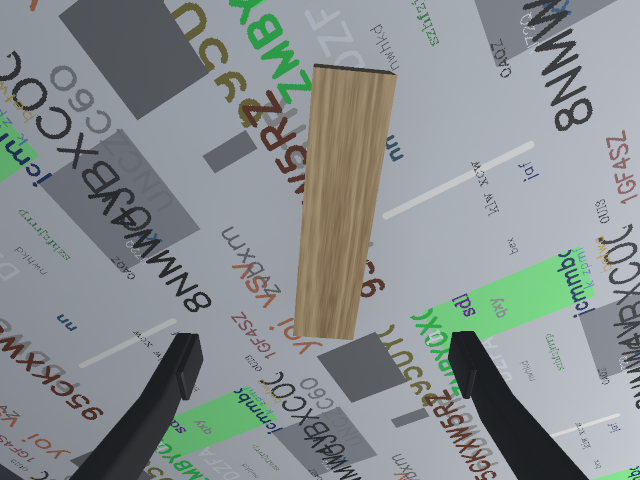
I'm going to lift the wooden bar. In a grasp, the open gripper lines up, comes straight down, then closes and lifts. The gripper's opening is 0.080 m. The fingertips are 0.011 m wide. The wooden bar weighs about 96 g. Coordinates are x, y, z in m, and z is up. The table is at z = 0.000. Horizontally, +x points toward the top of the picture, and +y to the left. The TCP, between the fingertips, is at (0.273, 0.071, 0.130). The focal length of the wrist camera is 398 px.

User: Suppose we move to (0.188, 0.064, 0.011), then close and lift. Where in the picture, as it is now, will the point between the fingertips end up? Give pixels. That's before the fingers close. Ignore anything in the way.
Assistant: (332, 319)

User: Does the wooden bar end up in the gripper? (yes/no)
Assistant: yes

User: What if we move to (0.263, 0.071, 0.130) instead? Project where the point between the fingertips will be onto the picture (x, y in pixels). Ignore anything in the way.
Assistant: (324, 366)

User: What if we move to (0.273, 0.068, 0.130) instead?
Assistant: (334, 345)

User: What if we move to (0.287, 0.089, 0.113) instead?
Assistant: (271, 278)

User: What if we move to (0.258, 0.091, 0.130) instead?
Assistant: (264, 377)

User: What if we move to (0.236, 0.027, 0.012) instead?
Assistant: (393, 258)

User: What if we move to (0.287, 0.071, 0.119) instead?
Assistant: (325, 289)

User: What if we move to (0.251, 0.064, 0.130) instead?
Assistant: (343, 392)

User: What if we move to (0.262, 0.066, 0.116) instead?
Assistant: (336, 342)
